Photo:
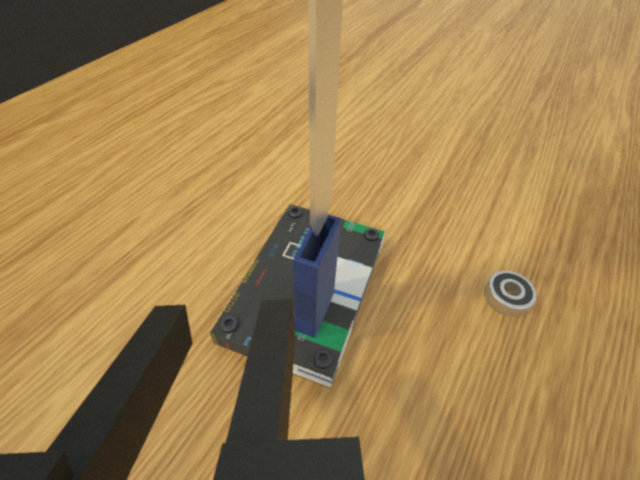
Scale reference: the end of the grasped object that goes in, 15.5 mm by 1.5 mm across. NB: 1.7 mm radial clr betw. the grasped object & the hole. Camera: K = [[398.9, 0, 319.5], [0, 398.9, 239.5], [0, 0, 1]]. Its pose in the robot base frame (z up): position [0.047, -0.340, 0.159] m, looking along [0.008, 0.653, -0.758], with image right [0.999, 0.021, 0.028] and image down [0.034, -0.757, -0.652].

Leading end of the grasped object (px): (321, 226)
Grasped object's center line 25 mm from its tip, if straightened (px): (324, 163)
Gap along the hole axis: 0 mm

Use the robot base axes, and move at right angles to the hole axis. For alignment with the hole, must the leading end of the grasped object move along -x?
Yes
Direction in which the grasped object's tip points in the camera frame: [-0.01, 0.65, 0.76]
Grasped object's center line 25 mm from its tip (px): (322, 163)

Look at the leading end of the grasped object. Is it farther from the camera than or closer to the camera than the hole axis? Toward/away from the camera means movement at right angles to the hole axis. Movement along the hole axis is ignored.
Farther
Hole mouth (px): (318, 237)
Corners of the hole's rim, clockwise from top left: (321, 215), (335, 219), (314, 261), (299, 256)

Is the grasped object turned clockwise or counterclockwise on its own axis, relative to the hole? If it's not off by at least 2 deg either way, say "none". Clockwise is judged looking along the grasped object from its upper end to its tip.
none

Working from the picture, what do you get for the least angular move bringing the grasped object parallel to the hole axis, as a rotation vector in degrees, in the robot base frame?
[0, 1, 0]

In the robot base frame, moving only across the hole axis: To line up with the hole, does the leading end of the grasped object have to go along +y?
No

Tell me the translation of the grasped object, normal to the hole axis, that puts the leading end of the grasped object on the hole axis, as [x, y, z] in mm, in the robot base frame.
[-0.9, -4.6, 0.0]

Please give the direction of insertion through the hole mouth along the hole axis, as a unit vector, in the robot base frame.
[0.00, 0.00, -1.00]
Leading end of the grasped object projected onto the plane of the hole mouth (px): (321, 226)

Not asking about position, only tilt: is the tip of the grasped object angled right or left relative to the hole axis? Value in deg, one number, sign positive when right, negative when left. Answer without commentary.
1

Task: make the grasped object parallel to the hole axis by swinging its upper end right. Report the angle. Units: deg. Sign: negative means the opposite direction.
1
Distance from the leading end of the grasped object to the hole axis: 5 mm
